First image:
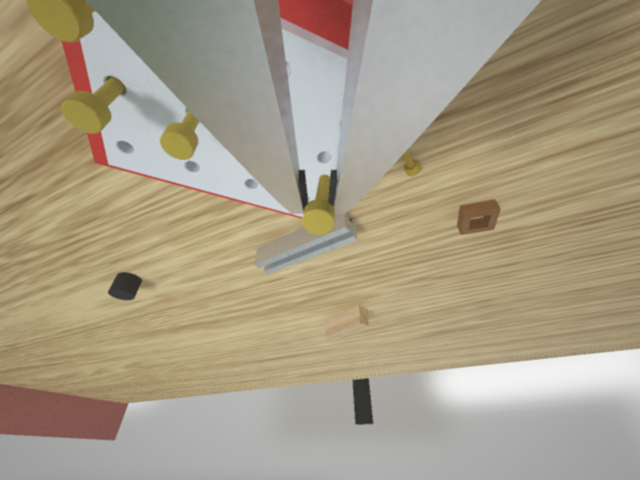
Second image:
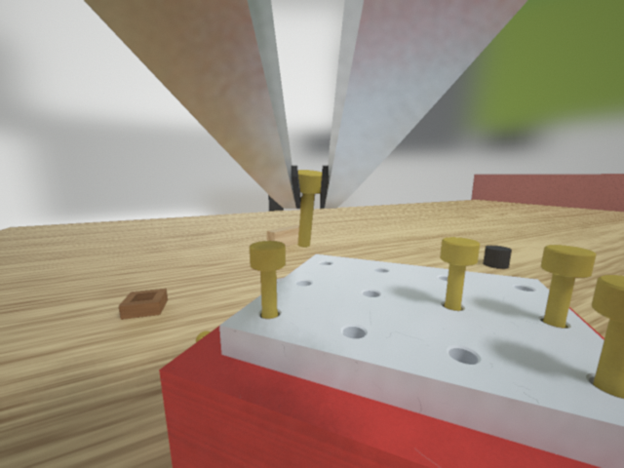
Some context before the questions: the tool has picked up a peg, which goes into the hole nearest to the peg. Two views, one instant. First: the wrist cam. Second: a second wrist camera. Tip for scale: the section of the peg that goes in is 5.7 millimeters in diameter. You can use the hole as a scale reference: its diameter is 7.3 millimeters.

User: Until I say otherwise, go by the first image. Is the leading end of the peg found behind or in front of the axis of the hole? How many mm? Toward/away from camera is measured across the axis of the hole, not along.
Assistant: 1 mm in front
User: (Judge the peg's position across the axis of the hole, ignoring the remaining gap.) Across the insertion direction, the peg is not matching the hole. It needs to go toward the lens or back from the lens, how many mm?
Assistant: Back from the lens, 1 mm.
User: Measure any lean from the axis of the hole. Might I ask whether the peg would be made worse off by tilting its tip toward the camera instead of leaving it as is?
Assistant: No
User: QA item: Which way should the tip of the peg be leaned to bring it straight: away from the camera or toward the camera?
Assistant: The tip should be leaned 9° toward the camera.
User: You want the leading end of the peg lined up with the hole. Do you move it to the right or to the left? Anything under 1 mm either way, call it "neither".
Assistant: neither
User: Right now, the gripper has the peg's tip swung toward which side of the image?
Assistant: Right
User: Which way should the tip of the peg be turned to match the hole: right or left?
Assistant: Left
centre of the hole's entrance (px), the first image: (324, 158)
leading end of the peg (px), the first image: (324, 179)
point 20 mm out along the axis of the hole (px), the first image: (325, 184)
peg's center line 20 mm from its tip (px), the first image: (320, 204)
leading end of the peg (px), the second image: (303, 244)
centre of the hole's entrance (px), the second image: (304, 282)
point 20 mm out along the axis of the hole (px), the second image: (303, 240)
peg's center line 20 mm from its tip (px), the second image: (307, 201)
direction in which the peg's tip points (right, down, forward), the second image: [-0.09, 0.93, 0.36]
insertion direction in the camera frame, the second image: [0.00, 0.98, 0.21]
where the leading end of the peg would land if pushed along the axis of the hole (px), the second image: (304, 283)
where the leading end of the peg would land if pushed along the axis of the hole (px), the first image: (324, 155)
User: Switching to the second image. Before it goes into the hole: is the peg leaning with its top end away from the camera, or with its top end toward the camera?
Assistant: toward
